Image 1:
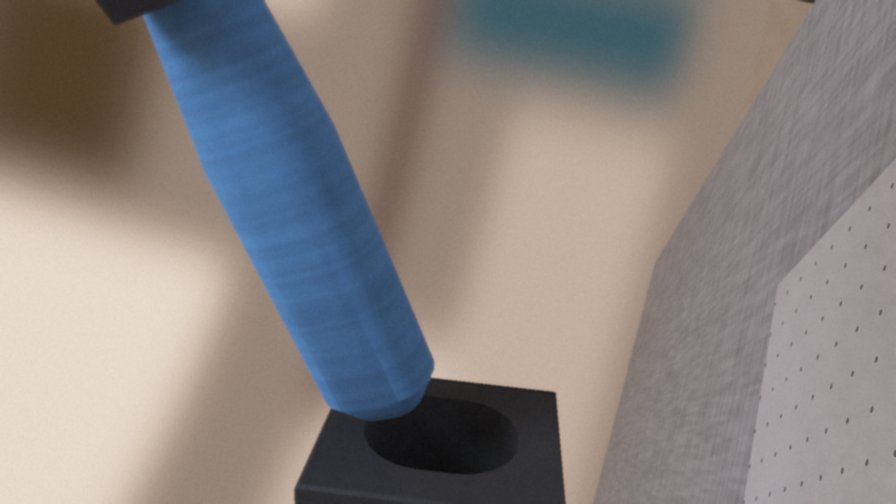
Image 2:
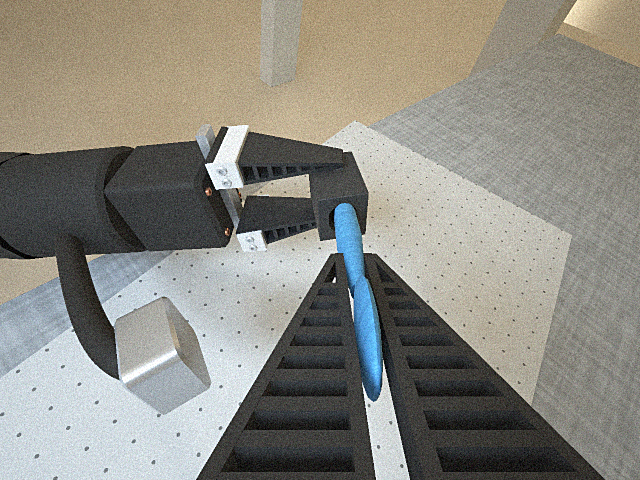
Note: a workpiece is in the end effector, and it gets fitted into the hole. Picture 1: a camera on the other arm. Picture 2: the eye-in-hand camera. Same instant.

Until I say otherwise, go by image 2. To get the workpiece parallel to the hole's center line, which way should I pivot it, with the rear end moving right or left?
right

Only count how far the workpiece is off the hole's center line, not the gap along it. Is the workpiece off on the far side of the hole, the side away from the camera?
No

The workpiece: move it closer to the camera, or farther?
Farther

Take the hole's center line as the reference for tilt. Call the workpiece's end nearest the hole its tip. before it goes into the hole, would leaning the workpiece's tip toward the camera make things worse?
no

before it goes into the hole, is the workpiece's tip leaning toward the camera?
no

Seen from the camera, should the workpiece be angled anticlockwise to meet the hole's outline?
Yes

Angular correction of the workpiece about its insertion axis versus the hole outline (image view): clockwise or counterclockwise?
counterclockwise

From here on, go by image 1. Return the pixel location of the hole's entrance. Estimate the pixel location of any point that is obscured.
(441, 431)

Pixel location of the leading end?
(390, 401)

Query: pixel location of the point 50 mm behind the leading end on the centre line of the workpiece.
(218, 40)

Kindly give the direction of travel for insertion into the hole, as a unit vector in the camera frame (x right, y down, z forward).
[-0.07, 0.93, 0.36]

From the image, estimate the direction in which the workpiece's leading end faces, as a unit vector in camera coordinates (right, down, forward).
[0.32, 0.85, 0.42]

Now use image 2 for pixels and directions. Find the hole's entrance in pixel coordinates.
(343, 218)

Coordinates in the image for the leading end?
(344, 214)

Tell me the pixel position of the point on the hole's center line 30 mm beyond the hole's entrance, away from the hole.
(355, 258)

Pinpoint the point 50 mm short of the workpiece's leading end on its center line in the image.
(352, 256)

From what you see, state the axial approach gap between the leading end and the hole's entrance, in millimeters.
4.1 mm

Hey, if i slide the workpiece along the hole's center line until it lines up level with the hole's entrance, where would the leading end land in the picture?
(342, 209)

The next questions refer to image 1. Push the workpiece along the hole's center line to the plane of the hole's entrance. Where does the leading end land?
(388, 427)
